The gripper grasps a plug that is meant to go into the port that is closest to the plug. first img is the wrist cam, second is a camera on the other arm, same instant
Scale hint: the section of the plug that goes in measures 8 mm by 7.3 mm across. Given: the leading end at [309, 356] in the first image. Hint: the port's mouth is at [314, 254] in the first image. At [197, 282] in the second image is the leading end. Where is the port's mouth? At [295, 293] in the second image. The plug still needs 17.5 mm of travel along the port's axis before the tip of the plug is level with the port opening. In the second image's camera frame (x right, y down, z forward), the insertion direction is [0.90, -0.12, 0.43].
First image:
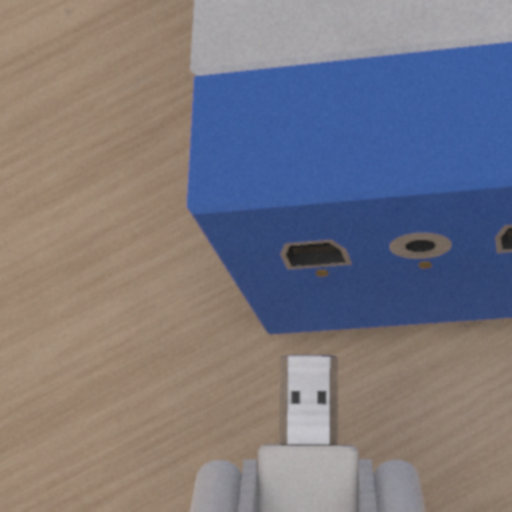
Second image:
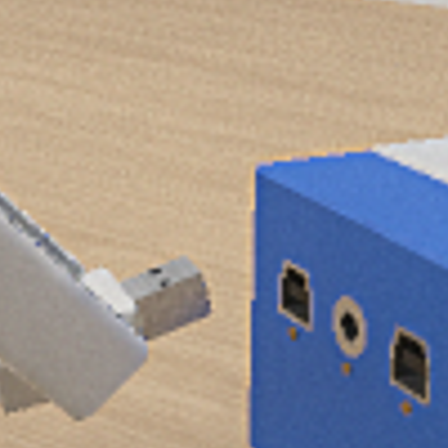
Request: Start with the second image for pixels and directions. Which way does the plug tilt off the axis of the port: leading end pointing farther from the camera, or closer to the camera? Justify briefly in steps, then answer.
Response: If it were straight, the plug would be seen about 64° from end-on
It's seen about 74° from end-on
Its rear end leans 74 - 64 = 10° farther from the camera, so its leading end points closer to the camera
Final answer: Closer
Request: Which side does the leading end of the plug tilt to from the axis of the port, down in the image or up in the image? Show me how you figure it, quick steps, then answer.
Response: Leading end at [197, 282]
10 mm back along its center line: [138, 307]
If it were straight, that would be at [138, 291]
The difference has a component of 15.4 px down in the image
At about 6.66 px/mm, that's 15.4 / 6.66 = 2.3 mm
Its rear end leans asin(2.3 / 10) = 13° that way, so its leading end points up in the image
Final answer: Up
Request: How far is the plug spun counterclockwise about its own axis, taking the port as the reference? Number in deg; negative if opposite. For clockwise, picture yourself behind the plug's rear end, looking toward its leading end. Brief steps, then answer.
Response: Across its leading end, its midline runs from [193, 263] to [201, 301]
Matched to the port, that would run from [191, 261] to [203, 303]
So it's rolled about 11° clockwise
Final answer: -11
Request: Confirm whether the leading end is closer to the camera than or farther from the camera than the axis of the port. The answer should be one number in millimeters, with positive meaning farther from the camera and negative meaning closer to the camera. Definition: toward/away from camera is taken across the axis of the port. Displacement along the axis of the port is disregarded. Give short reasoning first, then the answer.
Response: The second image: leading end at [197, 282], port at [295, 293]
The first image: leading end at [309, 356], port at [314, 254]
Let g be the gap along the axis, d the offset away from the second image's camera, and s the offset downward in the second image
s ≈ -4.1 mm
In the second image it looks 14.4 mm out along the axis: 0.88 g + 0.48 d = 14.4
In the first image it looks -0.7 mm across the axis (right is positive): -0.84 d + 0.54 s = -0.7
Solving: g = 17.3 mm, d = -1.8 mm
Final answer: -1.8
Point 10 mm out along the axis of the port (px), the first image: [314, 317]
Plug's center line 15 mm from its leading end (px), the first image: [308, 467]
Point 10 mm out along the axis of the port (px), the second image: [239, 302]
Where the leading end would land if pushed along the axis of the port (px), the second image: [296, 266]
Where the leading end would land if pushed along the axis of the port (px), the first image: [309, 241]
